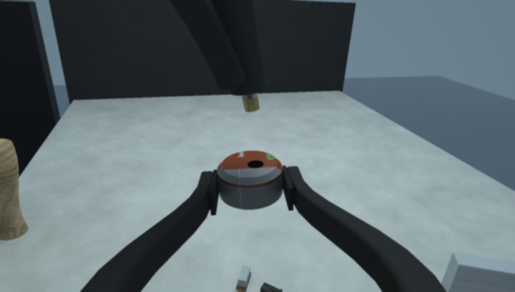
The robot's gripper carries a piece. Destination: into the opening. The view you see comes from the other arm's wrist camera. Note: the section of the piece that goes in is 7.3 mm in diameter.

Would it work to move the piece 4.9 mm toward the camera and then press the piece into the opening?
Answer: No. Swing the piece's tail end 7° right, pivoting on its tip. Then make that move, and guide it straight in.
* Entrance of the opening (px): (255, 164)
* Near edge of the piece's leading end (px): (252, 112)
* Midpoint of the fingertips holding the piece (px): (243, 77)
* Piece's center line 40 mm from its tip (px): (235, 18)
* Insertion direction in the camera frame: [0.04, 0.90, 0.44]
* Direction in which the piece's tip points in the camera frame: [0.17, 0.90, 0.41]
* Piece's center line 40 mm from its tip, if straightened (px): (247, 17)
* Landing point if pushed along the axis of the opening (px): (254, 159)
